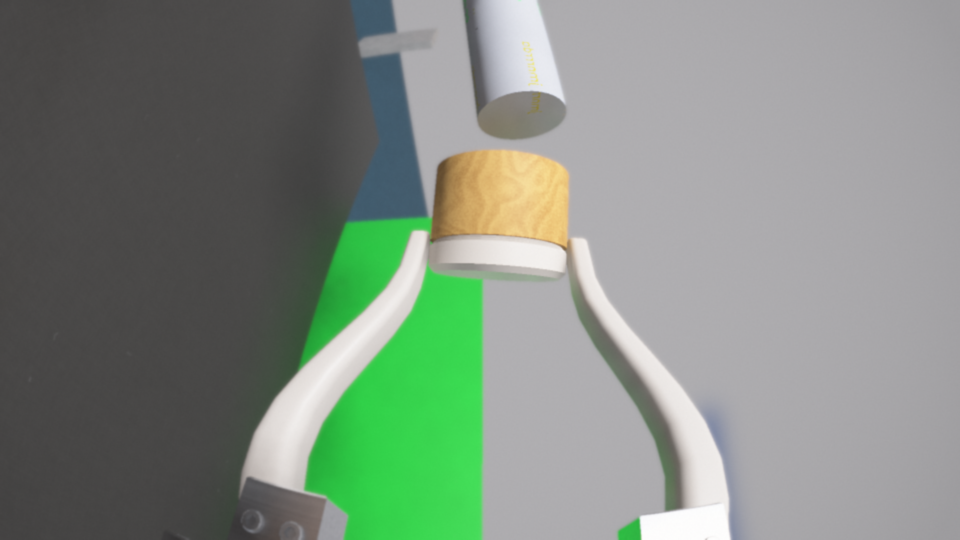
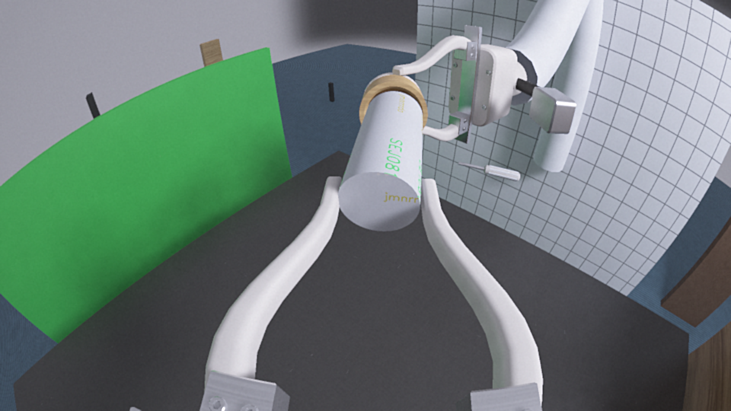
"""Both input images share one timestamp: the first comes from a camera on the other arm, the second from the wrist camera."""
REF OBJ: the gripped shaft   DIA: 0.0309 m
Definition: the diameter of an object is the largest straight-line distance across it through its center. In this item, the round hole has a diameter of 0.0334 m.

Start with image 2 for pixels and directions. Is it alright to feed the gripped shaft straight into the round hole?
No. Swing the gripped shaft's tail end 7° right and 9° to the near side, pivoting on its tip. Move the gripped shaft 5.6 mm to the far side. Then slide it straight in.
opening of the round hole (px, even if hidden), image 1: [502, 175]
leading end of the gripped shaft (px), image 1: [522, 117]
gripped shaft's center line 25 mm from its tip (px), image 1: [512, 63]
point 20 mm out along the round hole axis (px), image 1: [505, 120]
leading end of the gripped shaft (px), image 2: [394, 117]
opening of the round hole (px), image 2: [393, 114]
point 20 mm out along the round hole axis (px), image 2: [394, 125]
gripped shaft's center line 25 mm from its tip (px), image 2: [389, 141]
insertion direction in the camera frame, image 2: [0.07, -0.58, 0.81]
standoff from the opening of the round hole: 21.7 mm
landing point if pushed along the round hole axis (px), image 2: [393, 106]
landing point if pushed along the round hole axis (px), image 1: [519, 176]
